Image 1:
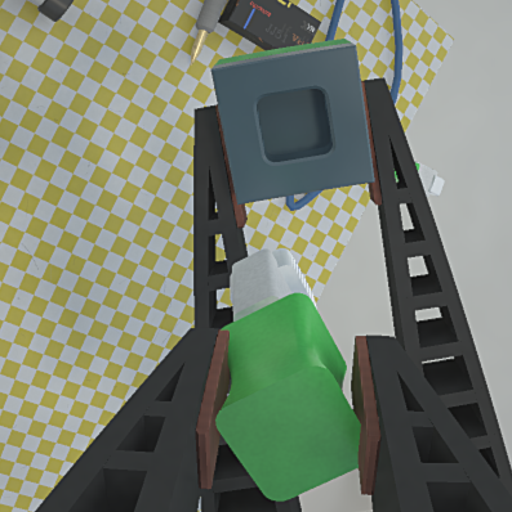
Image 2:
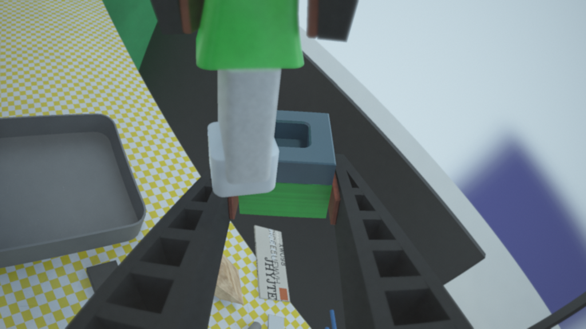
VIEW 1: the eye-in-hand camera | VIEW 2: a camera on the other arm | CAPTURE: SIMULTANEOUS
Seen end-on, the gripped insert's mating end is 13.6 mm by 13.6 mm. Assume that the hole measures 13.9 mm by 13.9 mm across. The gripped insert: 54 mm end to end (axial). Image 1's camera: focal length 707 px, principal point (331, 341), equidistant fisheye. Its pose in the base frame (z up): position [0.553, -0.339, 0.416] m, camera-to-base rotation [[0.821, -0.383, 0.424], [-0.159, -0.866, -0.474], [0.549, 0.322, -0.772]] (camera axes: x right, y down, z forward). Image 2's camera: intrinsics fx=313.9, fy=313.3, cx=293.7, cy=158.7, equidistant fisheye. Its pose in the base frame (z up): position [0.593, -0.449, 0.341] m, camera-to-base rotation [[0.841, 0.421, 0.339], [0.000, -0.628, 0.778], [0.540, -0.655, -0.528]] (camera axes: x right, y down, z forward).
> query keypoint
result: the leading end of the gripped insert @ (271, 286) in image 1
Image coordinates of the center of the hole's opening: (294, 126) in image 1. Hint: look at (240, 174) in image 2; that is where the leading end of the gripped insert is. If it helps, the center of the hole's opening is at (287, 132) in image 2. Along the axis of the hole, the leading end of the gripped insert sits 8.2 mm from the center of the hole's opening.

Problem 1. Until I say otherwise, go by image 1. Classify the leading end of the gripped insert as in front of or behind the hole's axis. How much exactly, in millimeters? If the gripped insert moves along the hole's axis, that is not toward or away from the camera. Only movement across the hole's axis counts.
31.2 mm behind

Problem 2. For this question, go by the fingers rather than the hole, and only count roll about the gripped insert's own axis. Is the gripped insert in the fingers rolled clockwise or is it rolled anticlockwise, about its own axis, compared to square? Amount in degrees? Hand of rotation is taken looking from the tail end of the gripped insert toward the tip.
29° anticlockwise

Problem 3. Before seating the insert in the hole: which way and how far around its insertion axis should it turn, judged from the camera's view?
clockwise 17°

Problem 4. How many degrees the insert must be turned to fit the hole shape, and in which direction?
17° clockwise

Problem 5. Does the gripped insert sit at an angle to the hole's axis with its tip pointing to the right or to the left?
Left

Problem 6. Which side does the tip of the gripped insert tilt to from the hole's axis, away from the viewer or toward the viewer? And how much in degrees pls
1° away

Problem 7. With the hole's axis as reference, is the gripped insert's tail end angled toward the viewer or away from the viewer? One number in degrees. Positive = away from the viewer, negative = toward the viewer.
-1
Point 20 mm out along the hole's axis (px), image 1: (298, 146)
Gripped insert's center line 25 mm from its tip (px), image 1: (280, 341)
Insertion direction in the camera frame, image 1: [-0.08, -0.47, 0.88]
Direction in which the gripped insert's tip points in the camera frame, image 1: [-0.14, -0.46, 0.88]
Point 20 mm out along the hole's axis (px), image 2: (290, 75)
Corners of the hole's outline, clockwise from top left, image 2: (267, 120), (308, 122), (309, 147), (263, 144)
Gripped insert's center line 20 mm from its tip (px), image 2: (243, 96)
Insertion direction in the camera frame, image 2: [-0.06, 0.78, 0.63]
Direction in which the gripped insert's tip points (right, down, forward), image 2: [-0.12, 0.77, 0.62]
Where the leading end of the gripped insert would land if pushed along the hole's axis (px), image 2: (242, 199)
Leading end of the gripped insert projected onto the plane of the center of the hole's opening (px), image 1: (271, 270)

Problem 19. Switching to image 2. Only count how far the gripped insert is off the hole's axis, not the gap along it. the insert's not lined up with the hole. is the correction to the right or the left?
to the right

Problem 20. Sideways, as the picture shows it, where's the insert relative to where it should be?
Too far left
